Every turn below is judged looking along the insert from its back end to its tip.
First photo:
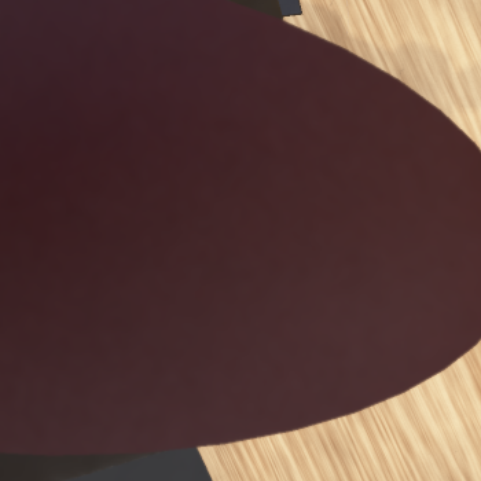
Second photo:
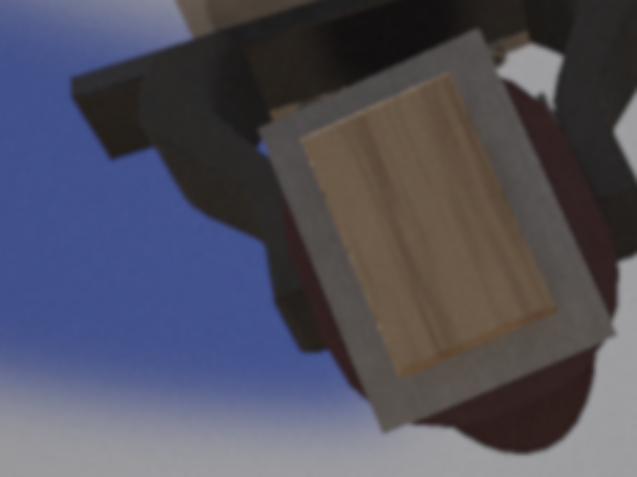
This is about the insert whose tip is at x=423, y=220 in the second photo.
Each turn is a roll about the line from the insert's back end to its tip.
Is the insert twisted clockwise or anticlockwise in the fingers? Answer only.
Clockwise
